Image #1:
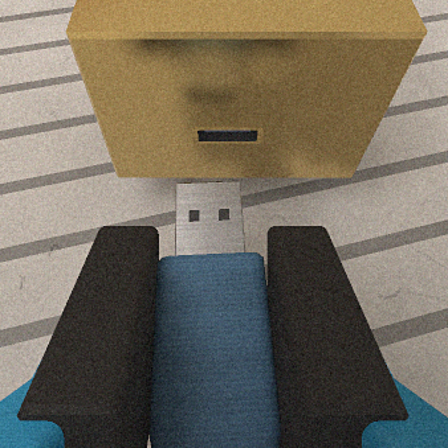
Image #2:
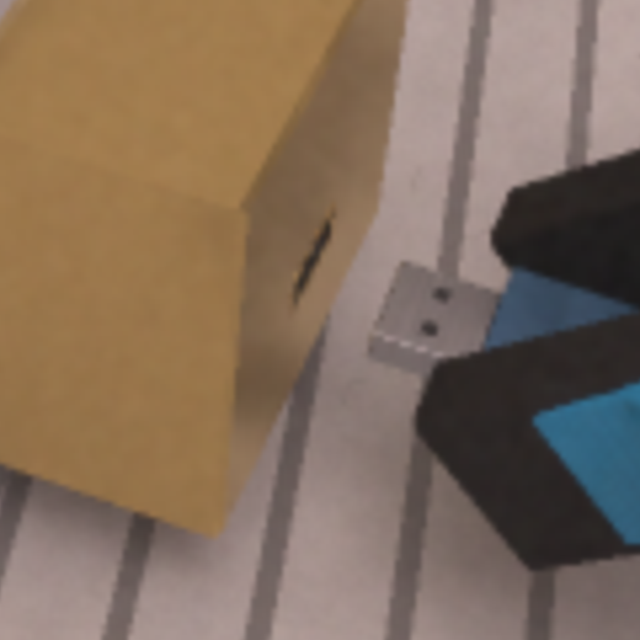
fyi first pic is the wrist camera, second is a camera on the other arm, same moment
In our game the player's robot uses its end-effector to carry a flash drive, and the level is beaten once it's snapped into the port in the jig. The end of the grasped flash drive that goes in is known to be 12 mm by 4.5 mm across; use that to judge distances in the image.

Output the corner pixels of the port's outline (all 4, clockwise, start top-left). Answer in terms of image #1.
(197, 130), (258, 130), (256, 141), (198, 141)
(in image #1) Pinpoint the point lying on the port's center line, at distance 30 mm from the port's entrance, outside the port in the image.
(232, 320)
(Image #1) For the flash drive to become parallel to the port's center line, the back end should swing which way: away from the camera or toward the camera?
Toward
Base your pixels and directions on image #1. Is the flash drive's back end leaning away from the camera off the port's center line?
Yes
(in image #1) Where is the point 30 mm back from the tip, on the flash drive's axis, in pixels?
(215, 412)
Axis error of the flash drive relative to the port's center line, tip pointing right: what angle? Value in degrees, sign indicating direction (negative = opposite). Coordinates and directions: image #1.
-2
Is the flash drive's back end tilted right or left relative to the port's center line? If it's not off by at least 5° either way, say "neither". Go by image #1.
neither
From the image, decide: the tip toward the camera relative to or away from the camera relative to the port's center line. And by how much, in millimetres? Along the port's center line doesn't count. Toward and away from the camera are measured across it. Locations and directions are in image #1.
Away, 0.1 mm
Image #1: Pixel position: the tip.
(208, 185)
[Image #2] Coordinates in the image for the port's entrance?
(313, 257)
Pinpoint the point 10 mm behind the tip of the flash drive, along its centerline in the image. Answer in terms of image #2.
(469, 337)
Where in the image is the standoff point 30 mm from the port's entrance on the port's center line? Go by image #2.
(567, 337)
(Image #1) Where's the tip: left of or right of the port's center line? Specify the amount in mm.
Left, 4.0 mm
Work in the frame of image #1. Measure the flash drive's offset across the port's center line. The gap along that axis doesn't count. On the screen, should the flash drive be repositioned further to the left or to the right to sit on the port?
It should be repositioned further to the right.
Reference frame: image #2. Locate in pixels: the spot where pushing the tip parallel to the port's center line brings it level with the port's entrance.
(301, 282)
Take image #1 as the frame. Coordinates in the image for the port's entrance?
(227, 135)
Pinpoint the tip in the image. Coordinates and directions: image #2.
(383, 308)
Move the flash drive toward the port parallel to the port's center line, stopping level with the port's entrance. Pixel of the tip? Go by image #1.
(208, 136)
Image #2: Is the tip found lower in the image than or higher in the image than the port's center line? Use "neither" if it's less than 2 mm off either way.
Lower
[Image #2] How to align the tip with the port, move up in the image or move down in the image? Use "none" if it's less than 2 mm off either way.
Up
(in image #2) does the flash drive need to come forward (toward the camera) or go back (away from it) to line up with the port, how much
back, 2.5 mm
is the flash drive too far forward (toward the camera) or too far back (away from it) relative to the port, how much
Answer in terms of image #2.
too far forward, 2.5 mm
